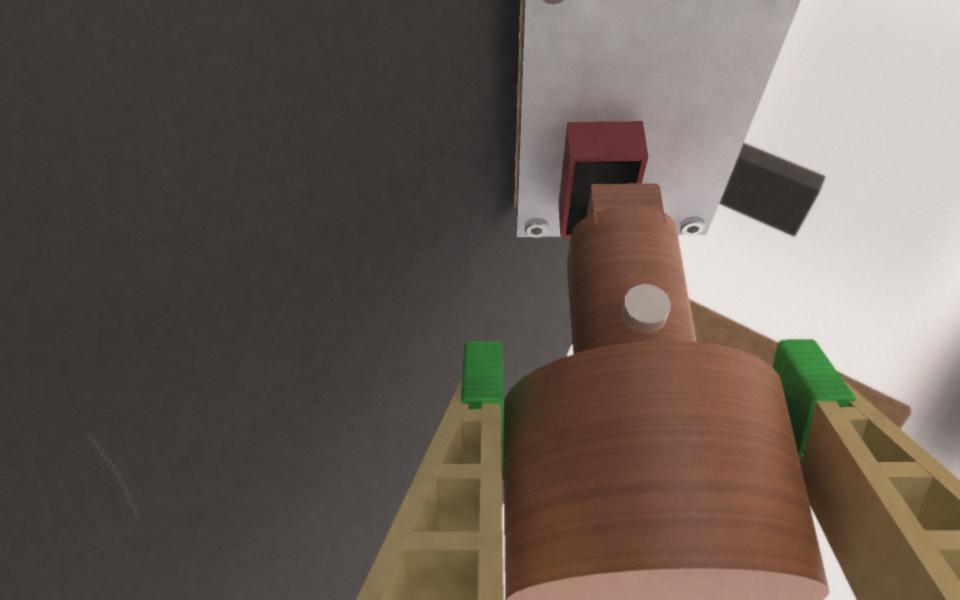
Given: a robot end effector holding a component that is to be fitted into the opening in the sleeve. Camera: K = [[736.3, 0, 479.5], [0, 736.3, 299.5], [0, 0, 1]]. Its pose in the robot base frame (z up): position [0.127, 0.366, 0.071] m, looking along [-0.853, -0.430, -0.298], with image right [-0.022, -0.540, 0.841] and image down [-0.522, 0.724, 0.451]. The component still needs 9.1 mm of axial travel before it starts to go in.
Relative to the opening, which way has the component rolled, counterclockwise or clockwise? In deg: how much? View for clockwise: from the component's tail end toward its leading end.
0.0°

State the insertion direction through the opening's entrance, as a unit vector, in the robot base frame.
[0.00, -0.84, -0.54]

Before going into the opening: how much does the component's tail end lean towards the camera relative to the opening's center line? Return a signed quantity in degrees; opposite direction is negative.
0.0
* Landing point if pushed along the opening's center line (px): (612, 191)

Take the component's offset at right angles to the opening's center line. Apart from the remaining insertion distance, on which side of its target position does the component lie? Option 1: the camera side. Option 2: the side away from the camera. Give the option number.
1

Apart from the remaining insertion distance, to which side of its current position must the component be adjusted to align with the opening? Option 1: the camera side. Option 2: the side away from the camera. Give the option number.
2
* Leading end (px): (616, 220)
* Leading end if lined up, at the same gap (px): (604, 229)
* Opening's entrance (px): (601, 200)
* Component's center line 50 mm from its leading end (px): (639, 414)
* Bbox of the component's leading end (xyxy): [580, 183, 656, 253]

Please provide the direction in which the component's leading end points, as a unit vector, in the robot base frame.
[0.00, -0.84, -0.54]

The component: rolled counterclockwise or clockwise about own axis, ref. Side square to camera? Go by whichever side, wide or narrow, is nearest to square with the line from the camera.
Clockwise
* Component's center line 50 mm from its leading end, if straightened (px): (639, 414)
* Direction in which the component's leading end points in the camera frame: [0.00, -0.85, 0.52]

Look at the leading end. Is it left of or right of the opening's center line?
Right
